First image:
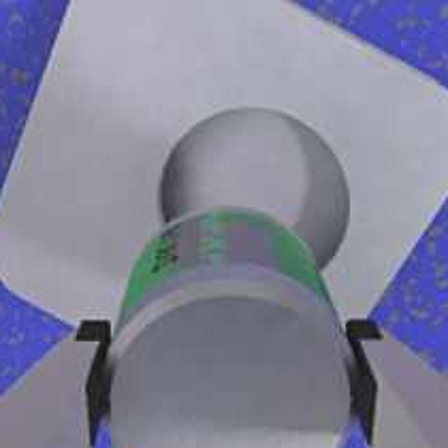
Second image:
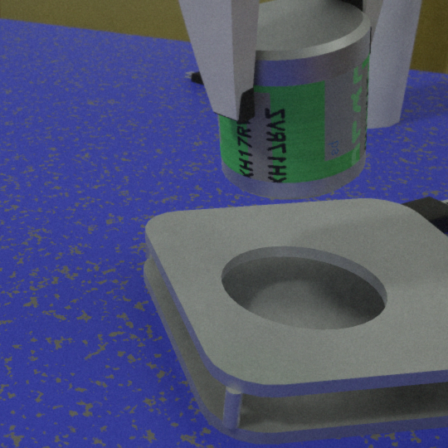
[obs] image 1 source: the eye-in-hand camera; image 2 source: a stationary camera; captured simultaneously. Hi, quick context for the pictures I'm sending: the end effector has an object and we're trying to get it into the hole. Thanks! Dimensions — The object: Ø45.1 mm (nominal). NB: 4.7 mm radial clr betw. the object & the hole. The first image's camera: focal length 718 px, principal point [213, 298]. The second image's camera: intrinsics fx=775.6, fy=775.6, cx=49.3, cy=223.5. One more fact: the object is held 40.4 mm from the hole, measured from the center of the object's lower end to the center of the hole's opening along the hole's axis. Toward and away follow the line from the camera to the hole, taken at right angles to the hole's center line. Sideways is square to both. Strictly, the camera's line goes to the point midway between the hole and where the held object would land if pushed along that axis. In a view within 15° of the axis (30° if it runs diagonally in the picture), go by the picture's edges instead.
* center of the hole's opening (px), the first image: [250, 207]
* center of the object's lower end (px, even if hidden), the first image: [225, 296]
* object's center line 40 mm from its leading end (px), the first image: [229, 380]
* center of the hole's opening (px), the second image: [302, 284]
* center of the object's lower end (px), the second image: [291, 165]
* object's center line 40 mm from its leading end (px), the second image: [289, 51]
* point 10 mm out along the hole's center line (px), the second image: [305, 258]
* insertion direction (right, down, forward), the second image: [0.02, 0.89, 0.45]
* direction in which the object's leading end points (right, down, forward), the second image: [0.19, 0.82, 0.54]
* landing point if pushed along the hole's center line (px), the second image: [277, 271]
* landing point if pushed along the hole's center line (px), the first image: [251, 243]

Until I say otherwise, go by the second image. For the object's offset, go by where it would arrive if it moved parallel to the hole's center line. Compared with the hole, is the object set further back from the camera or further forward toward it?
Further back

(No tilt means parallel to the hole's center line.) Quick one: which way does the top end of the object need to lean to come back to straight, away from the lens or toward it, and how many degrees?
Away from the lens, 9°

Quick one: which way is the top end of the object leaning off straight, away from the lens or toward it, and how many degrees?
Toward the lens, 9°

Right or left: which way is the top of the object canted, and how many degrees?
Left, 7 degrees

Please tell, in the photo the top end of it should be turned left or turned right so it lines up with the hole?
right
